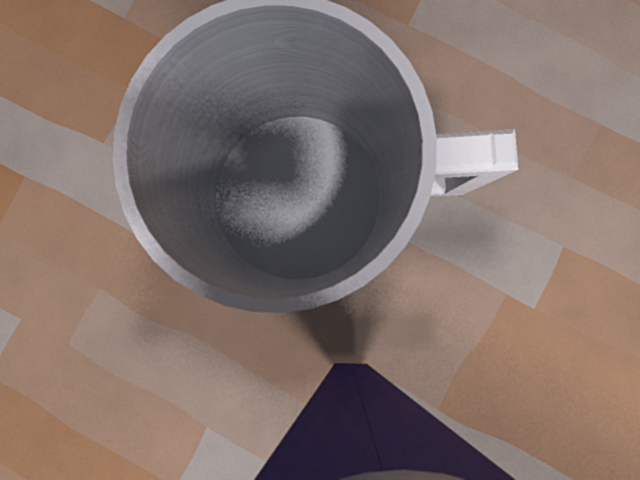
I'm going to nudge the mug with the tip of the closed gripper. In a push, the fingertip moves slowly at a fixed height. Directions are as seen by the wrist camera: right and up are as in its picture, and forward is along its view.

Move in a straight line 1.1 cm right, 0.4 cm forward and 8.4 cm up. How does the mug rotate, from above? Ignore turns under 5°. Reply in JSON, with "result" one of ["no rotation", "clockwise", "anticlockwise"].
{"result": "anticlockwise"}

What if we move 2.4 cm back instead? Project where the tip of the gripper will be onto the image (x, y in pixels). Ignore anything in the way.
[356, 400]

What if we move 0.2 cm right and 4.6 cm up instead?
[355, 266]

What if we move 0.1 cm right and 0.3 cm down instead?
[352, 381]
